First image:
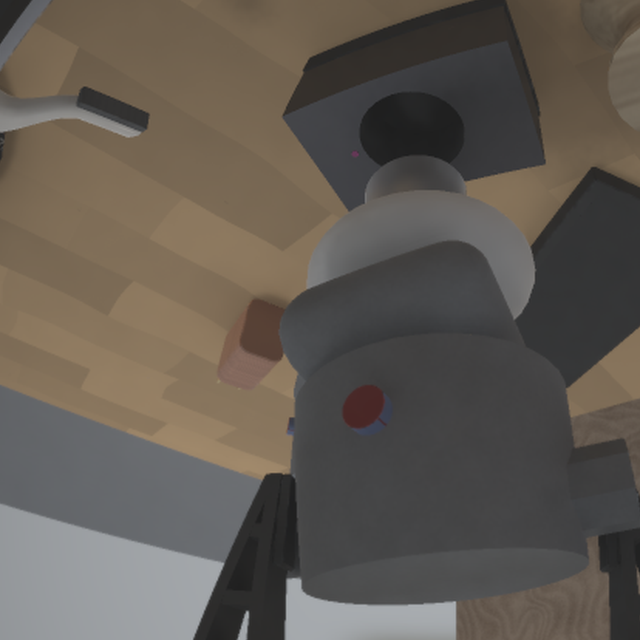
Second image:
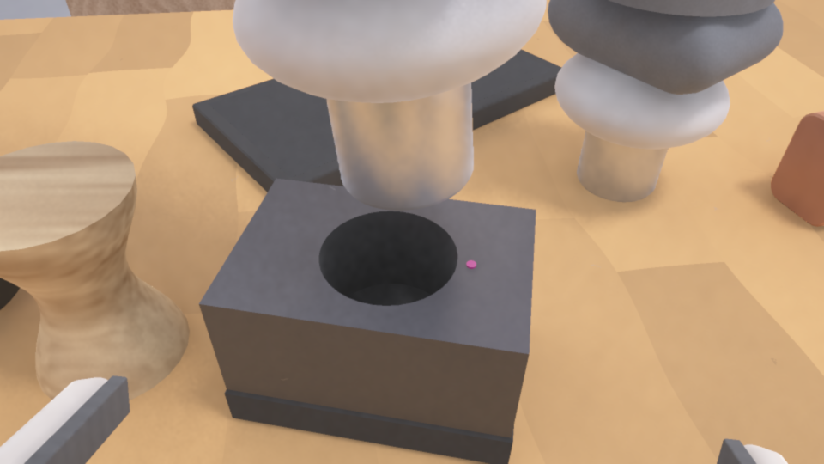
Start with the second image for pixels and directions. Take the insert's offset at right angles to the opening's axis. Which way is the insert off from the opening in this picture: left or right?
right
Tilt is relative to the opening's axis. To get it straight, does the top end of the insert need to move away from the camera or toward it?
Toward
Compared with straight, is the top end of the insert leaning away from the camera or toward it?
Away
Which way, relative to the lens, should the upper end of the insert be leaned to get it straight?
Toward the lens
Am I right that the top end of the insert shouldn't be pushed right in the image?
No
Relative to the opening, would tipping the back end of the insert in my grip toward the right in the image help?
Yes
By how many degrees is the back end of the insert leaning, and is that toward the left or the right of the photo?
5°, toward the left.
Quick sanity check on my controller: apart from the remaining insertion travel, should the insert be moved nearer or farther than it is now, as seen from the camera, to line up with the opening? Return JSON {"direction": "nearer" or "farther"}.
{"direction": "nearer"}
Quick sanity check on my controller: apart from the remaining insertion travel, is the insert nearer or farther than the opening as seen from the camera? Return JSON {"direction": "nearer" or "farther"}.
{"direction": "farther"}
